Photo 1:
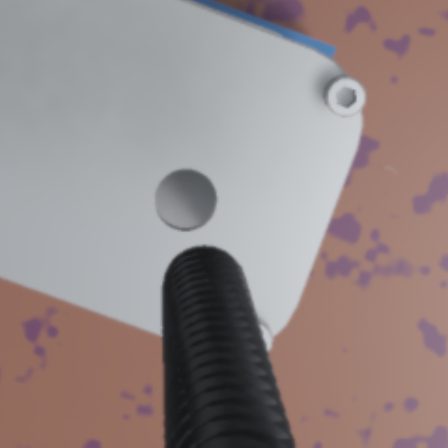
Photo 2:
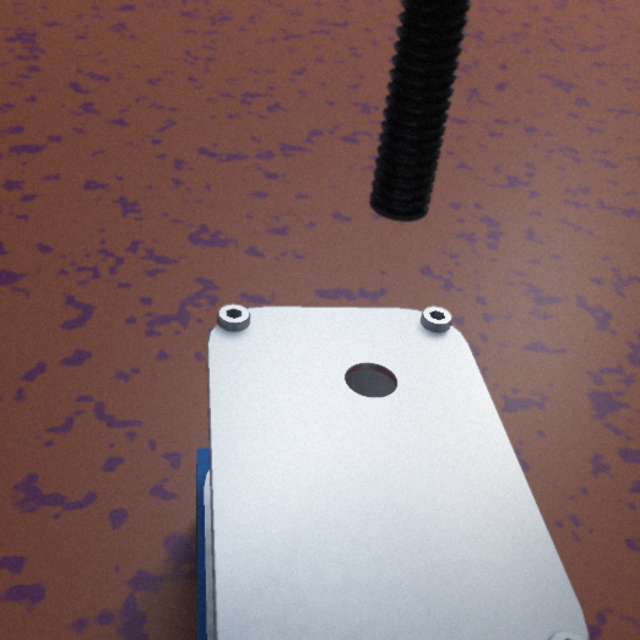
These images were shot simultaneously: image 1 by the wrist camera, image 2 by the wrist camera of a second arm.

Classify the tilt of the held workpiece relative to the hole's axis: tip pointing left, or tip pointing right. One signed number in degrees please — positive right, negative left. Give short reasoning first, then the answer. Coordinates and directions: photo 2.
Tip at (398, 207)
30 mm back along its center line: (434, 14)
If it were straight, that would be at (434, 14)
The difference has a component of 0.0 px right
At about 7.27 px/mm, that's 0.0 / 7.27 = 0.0 mm
Its rear end leans asin(0.0 / 30) = 0° that way
Answer: 0

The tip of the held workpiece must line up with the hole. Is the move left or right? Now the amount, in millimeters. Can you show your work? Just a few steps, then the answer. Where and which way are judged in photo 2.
Tip at (398, 207), hole at (371, 379)
Gap along the axis ≈ 36.4 mm
Pushed straight in, it lands at (367, 378)
Its miss has a component of 4.4 px left
Scale that way ≈ 5.28 px/mm
Offset = 4.4 / 5.28 = 0.8 mm
Answer: Right, 0.8 mm
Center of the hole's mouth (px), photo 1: (185, 200)
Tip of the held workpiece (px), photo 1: (203, 284)
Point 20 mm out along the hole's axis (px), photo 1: (191, 241)
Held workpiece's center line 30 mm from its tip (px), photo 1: (228, 439)
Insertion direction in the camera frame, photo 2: [-0.12, 0.78, 0.62]
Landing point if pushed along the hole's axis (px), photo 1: (189, 196)
